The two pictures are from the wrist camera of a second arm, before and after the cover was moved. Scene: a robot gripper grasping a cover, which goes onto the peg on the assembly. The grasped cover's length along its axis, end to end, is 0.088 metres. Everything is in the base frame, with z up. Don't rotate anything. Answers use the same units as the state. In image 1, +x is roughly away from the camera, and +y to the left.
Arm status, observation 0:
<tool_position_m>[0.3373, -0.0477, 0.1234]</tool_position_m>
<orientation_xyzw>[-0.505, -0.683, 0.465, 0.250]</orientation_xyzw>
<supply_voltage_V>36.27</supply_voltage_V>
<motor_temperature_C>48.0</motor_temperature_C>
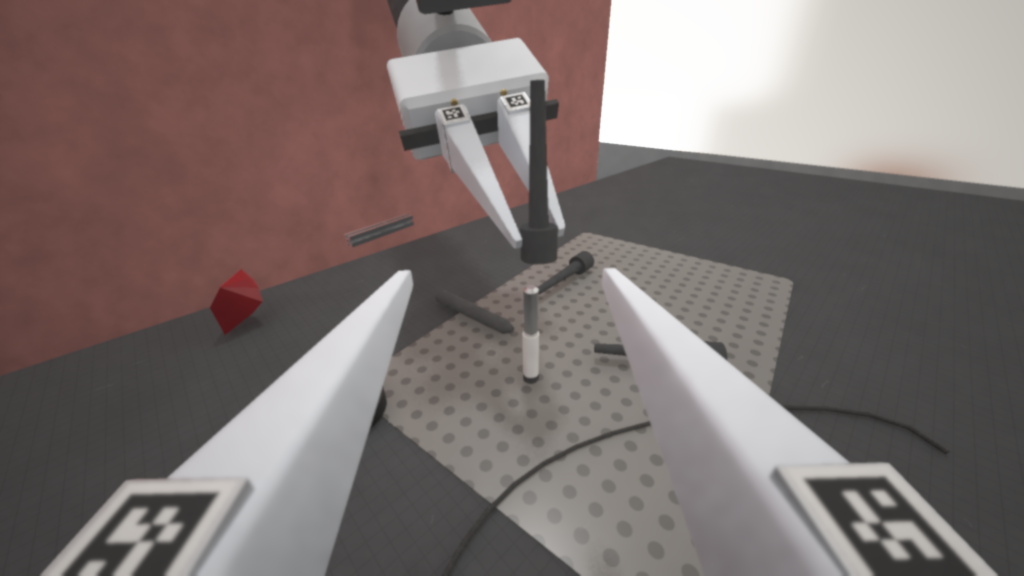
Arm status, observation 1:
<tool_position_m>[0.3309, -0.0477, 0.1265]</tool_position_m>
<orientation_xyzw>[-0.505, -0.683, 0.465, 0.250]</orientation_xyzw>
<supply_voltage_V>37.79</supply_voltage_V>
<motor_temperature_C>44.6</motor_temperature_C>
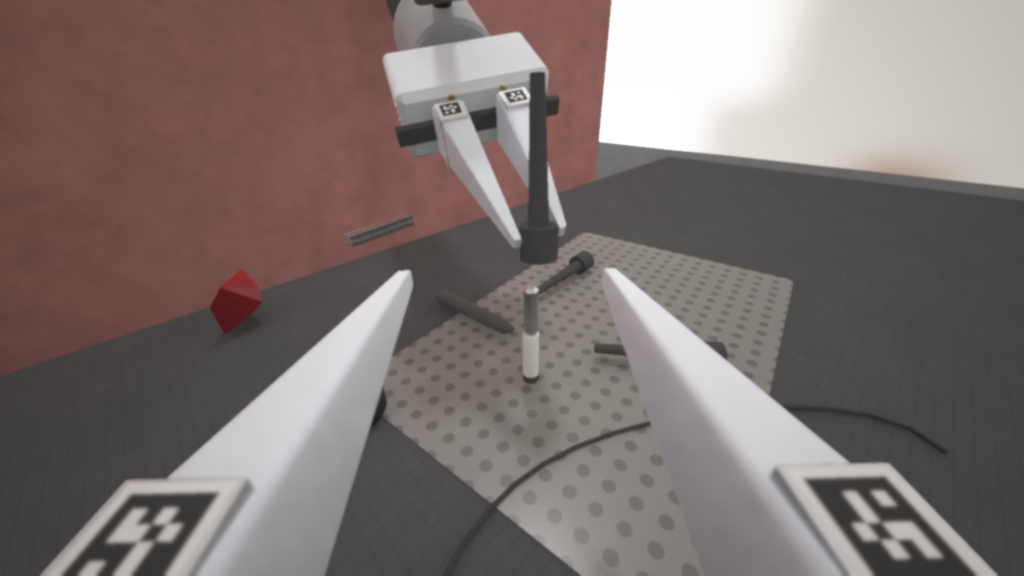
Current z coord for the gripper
0.1265 m
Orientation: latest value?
[-0.505, -0.683, 0.465, 0.250]
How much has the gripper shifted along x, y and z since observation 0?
[-0.0064, 0.0000, 0.0031]
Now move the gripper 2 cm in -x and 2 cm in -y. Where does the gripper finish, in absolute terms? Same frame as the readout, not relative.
[0.3109, -0.0677, 0.1265]
